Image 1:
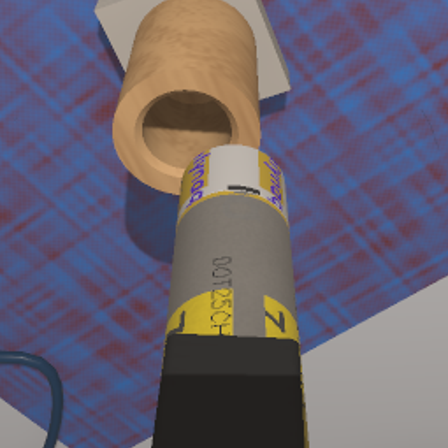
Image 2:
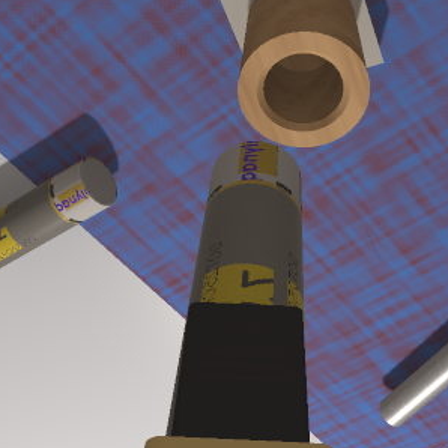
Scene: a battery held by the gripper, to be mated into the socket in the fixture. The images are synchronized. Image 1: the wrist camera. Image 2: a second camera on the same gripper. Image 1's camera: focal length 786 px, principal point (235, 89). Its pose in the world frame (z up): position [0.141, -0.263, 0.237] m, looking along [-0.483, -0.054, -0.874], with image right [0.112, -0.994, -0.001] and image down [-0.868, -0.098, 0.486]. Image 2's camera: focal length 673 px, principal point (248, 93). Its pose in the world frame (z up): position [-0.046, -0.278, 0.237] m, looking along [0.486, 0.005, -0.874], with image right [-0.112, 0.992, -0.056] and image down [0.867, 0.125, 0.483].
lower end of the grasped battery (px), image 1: (233, 187)
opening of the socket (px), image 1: (186, 135)
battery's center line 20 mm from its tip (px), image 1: (232, 253)
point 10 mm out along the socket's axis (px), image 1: (184, 159)
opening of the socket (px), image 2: (303, 92)
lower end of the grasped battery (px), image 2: (256, 177)
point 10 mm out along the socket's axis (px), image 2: (303, 111)
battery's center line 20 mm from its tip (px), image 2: (252, 234)
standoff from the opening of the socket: 30 mm
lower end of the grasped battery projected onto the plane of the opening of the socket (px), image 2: (261, 112)
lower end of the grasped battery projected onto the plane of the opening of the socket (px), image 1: (233, 111)
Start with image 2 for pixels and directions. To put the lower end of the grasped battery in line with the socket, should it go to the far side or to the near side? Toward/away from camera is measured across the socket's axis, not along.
near side
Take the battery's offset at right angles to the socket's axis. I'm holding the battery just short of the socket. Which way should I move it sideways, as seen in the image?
Right.
